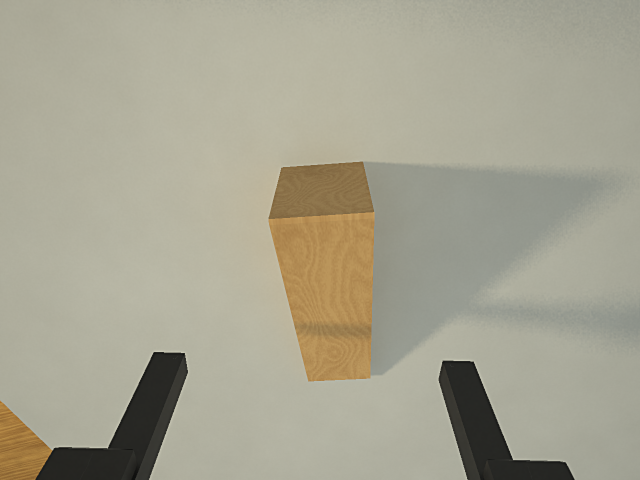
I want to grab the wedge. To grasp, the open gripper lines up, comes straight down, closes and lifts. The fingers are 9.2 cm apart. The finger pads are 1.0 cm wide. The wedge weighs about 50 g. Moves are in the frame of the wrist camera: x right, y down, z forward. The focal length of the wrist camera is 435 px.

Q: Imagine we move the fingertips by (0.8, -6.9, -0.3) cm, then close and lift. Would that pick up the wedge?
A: Yes.

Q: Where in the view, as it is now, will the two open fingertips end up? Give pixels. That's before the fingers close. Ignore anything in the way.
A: (207, 171) and (466, 179)
